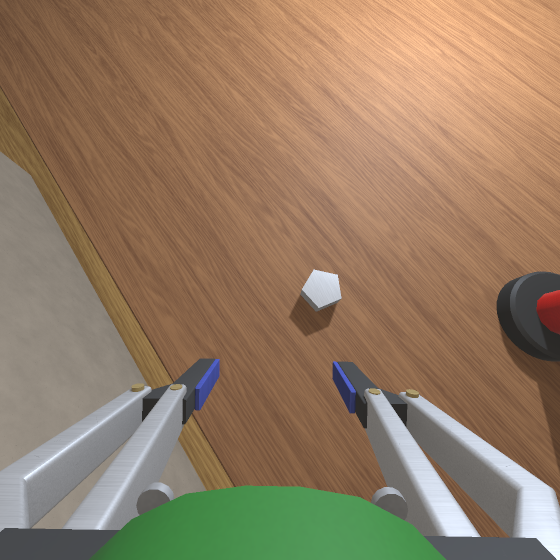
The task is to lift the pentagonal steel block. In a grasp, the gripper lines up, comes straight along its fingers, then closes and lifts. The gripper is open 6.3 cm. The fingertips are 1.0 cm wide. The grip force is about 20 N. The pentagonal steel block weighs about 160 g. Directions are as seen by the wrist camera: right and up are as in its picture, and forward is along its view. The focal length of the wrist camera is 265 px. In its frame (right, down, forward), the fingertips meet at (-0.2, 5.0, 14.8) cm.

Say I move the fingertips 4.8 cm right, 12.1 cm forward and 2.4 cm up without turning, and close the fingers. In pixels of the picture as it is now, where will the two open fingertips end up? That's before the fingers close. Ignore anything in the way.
(294, 304) and (356, 306)

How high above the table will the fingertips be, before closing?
1.2 cm

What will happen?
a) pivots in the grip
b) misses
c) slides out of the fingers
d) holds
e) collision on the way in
c

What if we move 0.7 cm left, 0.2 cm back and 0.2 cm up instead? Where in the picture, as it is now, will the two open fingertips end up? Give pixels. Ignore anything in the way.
(206, 364) and (321, 367)

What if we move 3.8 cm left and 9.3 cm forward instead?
(201, 333) and (270, 335)

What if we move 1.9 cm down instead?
(219, 401) and (332, 404)

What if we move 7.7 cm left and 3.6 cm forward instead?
(121, 350) and (212, 352)

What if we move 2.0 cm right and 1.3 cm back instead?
(254, 375) and (377, 378)

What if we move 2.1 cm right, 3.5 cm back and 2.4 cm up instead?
(251, 337) and (398, 341)

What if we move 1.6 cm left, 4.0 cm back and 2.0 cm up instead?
(158, 349) and (312, 353)

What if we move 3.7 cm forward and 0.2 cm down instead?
(231, 353) and (321, 355)
